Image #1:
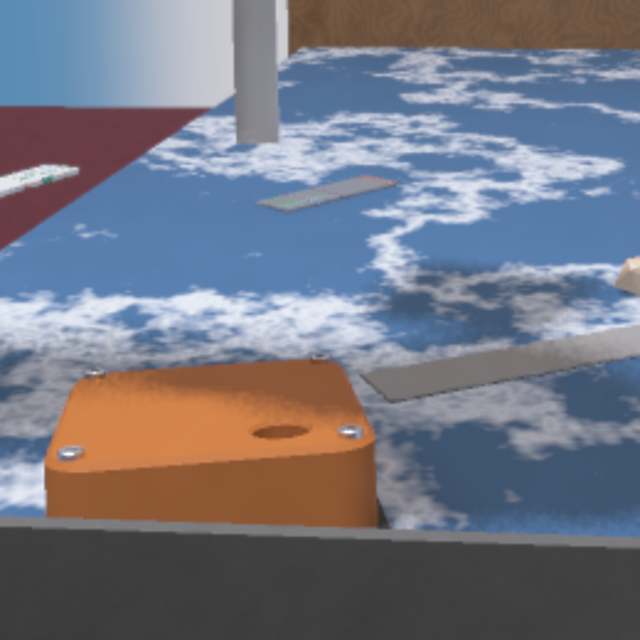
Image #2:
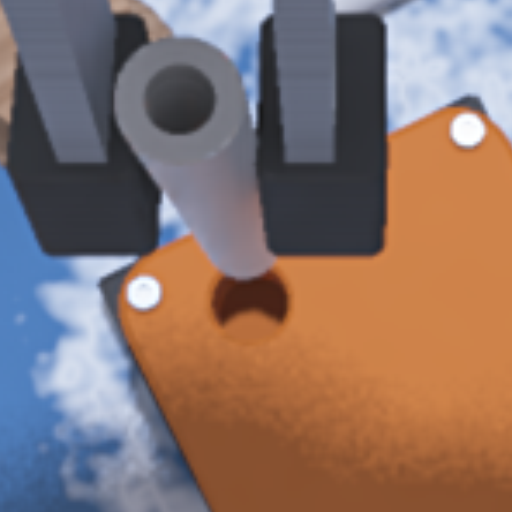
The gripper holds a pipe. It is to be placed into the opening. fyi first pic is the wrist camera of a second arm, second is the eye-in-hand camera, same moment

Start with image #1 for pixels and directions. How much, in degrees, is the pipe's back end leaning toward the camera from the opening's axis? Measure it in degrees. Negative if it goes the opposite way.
-1

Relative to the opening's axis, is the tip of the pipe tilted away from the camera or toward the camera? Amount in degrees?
Toward, 1°

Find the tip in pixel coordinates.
(257, 142)

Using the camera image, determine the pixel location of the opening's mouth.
(280, 429)

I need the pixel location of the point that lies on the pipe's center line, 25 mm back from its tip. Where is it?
(254, 20)

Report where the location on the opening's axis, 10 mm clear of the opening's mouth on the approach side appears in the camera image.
(279, 380)

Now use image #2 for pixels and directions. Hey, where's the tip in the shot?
(243, 239)

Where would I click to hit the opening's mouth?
(249, 301)

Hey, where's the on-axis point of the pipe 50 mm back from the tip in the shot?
(211, 170)

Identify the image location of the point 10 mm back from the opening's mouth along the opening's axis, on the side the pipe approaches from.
(245, 294)

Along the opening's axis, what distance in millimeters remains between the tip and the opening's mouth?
58.6 mm

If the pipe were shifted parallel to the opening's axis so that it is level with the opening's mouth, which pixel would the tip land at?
(268, 294)

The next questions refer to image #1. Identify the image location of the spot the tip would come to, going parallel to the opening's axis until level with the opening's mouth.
(266, 429)

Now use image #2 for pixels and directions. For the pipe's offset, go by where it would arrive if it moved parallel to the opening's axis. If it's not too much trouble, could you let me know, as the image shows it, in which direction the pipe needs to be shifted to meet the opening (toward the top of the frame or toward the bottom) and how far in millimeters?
Toward the bottom of the frame, 1.1 mm

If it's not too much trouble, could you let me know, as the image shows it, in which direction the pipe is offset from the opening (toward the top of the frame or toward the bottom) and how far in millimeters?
Toward the top of the frame, 1.1 mm

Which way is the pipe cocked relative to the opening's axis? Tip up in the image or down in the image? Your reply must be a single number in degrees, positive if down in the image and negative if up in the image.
-1
